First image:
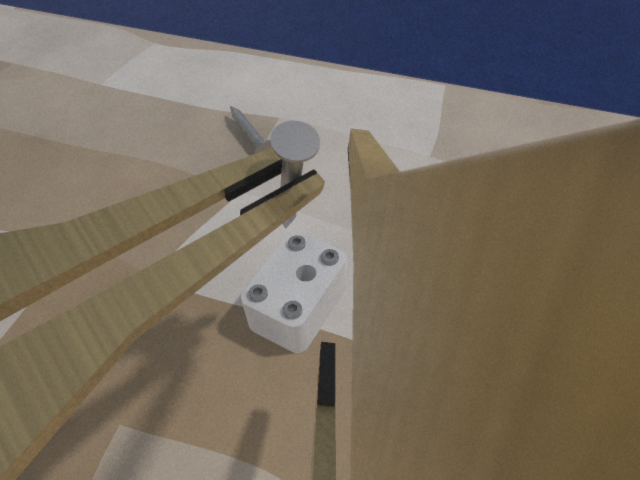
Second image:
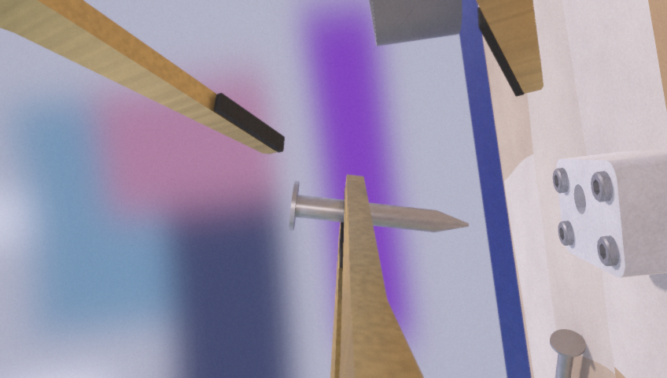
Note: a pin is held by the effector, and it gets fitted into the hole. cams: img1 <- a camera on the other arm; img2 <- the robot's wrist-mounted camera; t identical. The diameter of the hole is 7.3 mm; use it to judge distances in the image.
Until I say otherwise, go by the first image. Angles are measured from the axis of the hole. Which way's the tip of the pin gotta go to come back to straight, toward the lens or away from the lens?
Toward
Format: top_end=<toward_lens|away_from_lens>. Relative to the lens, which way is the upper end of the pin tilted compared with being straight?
top_end=toward_lens
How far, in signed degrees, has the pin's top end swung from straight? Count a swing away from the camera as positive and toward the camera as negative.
-13°
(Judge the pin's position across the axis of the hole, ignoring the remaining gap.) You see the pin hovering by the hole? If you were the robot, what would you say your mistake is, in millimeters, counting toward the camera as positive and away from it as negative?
+2 mm
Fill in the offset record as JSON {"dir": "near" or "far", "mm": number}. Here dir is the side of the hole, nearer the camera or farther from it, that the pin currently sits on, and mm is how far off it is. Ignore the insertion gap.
{"dir": "near", "mm": 2}
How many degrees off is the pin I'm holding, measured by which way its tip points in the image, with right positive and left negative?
-7°
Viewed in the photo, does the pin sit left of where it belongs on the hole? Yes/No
Yes
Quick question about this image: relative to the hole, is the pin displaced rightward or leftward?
It's displaced leftward.
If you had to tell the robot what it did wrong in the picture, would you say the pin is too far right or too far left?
I'd say it's too far left.
